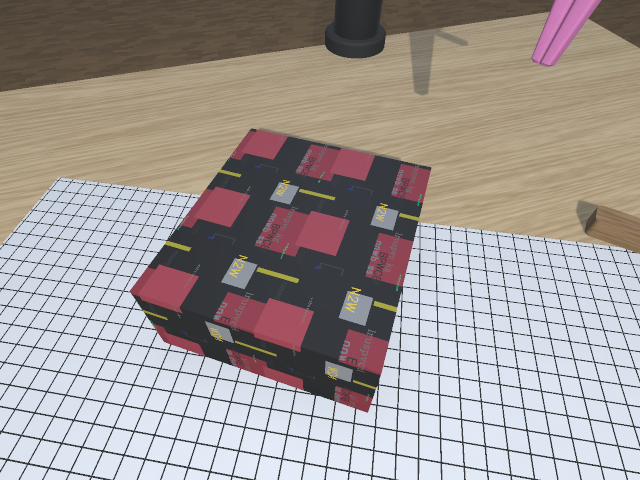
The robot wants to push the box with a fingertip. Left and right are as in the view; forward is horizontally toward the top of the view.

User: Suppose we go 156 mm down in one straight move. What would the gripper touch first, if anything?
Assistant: Nothing
